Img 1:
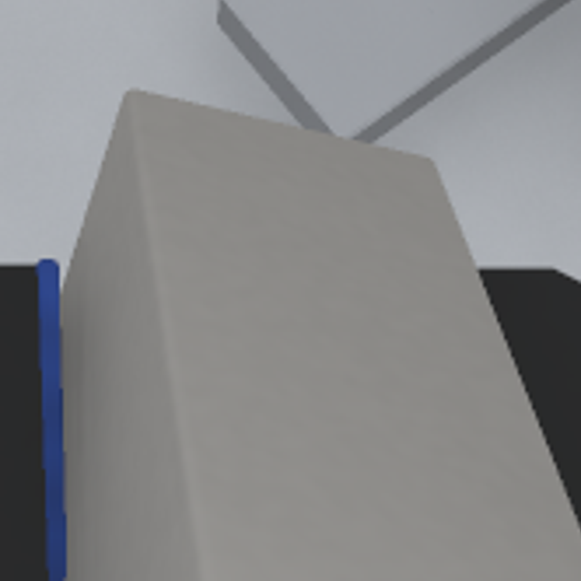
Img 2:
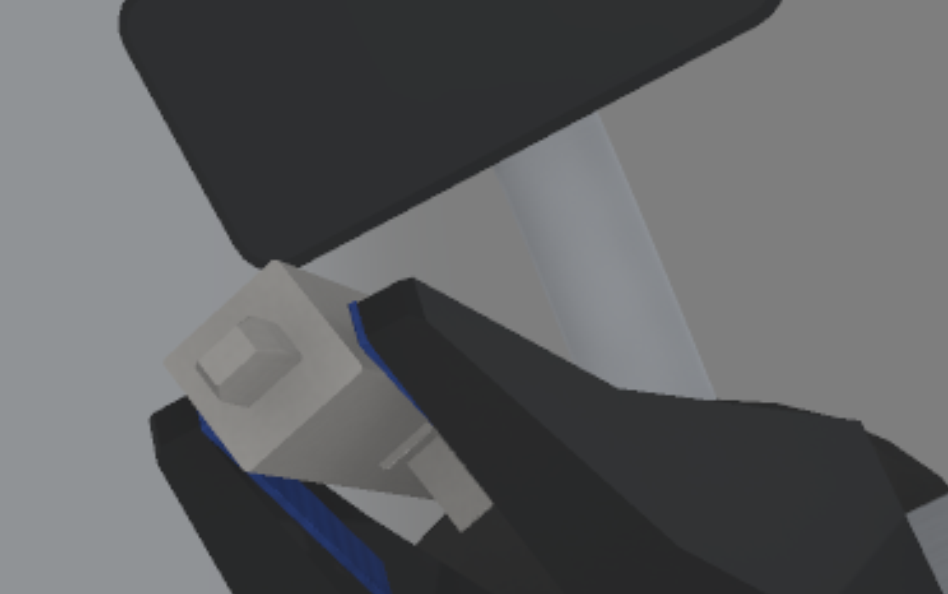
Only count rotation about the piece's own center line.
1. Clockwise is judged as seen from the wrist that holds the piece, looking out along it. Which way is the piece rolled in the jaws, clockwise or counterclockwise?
clockwise
